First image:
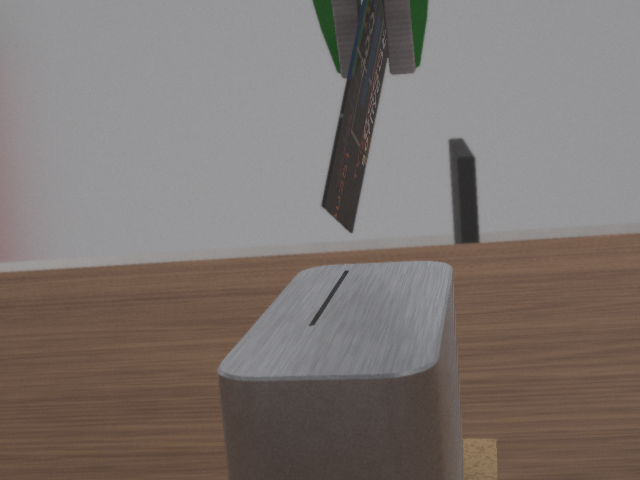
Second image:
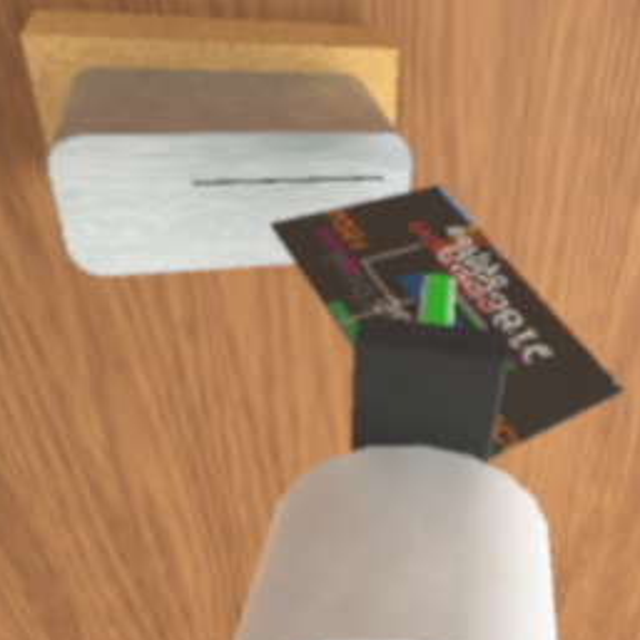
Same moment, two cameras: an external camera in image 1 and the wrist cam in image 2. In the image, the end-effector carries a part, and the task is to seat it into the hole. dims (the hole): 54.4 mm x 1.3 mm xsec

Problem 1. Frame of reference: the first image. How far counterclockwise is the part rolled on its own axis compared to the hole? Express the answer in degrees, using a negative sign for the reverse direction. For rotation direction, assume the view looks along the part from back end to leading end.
0
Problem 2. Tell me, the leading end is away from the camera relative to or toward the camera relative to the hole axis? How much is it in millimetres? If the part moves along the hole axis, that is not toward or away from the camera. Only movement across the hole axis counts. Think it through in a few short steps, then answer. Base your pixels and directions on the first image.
The first image: leading end at x=338, y=221, hole at x=331, y=294
The second image: leading end at x=360, y=203, hole at x=292, y=180
Let g be the gap along the axis, d the offset away from the first image's camera, and s the offset to the right in the first image
s ≈ 3.3 mm
In the first image it looks 18.9 mm out along the axis: 0.97 g + 0.24 d = 18.9
In the second image it looks 16.0 mm across the axis (right is positive): 1.0 d - 0.09 s = 16.0
Solving: g = 15.5 mm, d = 16.3 mm
So: 16.3 mm away
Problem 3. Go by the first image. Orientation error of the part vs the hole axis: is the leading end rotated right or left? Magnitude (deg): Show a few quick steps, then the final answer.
Leading end at x=338, y=221
50 mm back along its center line: x=375, y=36
If it were straight, that would be at x=323, y=25
The difference has a component of 53.2 px right
At about 3.89 px/mm, that's 53.2 / 3.89 = 13.7 mm
Its back end leans asin(13.7 / 50) = 16° that way, so its leading end points left
So: 16 degrees left
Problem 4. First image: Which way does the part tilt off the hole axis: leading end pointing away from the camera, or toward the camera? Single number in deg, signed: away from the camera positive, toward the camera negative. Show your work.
If it were straight, the part would be seen about 81° from end-on
It's seen about 96° from end-on
Its back end leans 96 - 81 = 15° away from the camera, so its leading end points toward the camera
So: -15
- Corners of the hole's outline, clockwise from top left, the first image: x=344, y=271, x=349, y=271, x=315, y=324, x=309, y=324
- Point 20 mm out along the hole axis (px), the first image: x=324, y=214
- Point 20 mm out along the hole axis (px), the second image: x=302, y=211
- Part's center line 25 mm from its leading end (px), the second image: x=405, y=260
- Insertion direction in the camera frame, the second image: [-0.35, -0.57, 0.75]
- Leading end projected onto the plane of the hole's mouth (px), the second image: x=349, y=180
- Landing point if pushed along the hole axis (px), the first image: x=343, y=279
